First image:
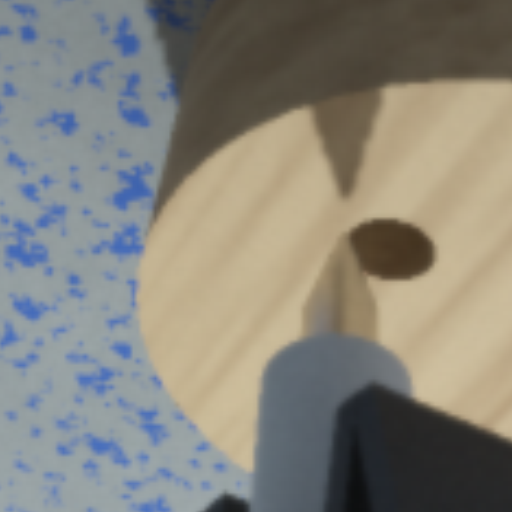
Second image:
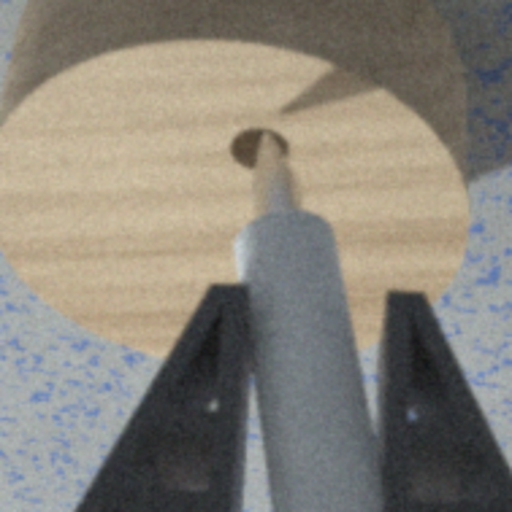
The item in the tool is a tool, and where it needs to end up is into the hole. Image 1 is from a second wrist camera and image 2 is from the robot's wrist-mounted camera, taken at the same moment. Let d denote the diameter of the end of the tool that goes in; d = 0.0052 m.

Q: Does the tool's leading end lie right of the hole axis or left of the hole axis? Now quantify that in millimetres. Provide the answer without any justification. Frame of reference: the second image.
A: 0.5 mm right
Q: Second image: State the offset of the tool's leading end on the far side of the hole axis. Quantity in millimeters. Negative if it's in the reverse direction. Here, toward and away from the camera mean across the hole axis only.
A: -4.3
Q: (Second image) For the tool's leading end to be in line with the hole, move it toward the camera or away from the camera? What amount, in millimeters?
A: 4.3 mm away
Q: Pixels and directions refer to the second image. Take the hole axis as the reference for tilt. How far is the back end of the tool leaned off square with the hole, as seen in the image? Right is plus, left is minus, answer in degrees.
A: 10°
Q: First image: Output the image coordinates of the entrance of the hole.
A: x=390, y=250
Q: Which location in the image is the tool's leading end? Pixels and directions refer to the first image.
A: x=344, y=236
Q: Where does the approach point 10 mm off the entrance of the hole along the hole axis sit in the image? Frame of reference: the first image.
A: x=371, y=360
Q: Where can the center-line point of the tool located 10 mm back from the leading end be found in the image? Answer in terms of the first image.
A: x=339, y=336
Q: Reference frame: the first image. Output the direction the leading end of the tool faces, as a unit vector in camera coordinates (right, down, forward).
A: [0.02, -0.80, 0.60]
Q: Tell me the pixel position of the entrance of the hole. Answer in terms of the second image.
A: x=260, y=149
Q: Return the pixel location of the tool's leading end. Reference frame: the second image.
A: x=266, y=134
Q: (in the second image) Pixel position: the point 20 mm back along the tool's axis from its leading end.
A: x=291, y=282
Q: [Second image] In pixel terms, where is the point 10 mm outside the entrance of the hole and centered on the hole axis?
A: x=254, y=219
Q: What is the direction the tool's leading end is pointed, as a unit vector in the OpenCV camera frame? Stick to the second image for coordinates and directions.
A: [-0.15, -0.85, 0.51]
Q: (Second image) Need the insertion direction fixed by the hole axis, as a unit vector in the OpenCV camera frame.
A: [0.03, -0.85, 0.52]
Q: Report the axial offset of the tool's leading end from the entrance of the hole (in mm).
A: 1.9
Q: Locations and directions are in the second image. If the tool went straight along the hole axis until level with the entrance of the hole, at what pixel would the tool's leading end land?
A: x=267, y=121
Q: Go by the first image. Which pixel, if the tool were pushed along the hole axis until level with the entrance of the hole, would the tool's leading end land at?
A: x=348, y=216
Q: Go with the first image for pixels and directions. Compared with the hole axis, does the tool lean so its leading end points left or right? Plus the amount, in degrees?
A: 5 degrees left
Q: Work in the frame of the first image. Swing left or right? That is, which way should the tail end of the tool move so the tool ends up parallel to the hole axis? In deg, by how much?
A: 5 degrees left
